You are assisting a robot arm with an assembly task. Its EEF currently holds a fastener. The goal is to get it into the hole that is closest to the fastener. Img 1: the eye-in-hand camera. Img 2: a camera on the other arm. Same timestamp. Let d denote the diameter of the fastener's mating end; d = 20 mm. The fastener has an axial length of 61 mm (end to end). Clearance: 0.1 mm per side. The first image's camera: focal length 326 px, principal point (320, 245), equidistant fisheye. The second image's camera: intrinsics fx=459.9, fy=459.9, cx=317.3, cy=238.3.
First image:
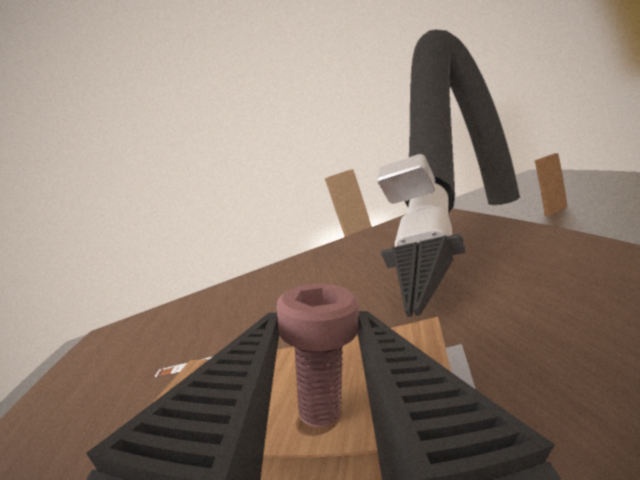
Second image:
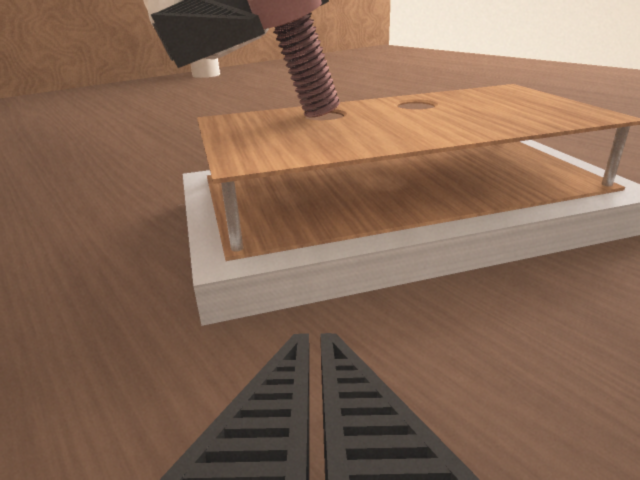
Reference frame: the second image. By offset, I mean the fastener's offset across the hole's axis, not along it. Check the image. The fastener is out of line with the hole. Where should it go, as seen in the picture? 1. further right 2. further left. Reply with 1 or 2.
1
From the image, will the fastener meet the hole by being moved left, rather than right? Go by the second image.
No
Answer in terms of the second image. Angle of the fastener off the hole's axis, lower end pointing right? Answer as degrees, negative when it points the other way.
17
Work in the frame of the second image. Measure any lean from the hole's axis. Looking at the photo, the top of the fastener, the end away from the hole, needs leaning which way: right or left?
right
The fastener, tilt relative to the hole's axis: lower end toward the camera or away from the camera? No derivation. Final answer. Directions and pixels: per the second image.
Away
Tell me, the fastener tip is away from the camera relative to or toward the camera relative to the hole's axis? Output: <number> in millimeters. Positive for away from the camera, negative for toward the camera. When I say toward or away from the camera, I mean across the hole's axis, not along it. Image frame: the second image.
-0.6
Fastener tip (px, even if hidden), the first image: (319, 413)
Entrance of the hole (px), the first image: (319, 418)
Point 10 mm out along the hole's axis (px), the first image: (312, 403)
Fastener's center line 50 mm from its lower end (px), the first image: (318, 321)
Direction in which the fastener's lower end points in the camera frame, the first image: [0.01, 0.96, 0.26]
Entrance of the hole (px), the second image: (324, 114)
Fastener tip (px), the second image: (322, 108)
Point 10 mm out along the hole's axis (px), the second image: (323, 94)
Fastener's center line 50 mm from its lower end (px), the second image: (286, 7)
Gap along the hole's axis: 3.0 mm
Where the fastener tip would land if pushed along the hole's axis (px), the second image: (322, 114)
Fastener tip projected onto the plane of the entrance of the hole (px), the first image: (321, 417)
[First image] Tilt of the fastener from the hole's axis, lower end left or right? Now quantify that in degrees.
Left, 17°
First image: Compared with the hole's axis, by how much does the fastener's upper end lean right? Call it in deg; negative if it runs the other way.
17
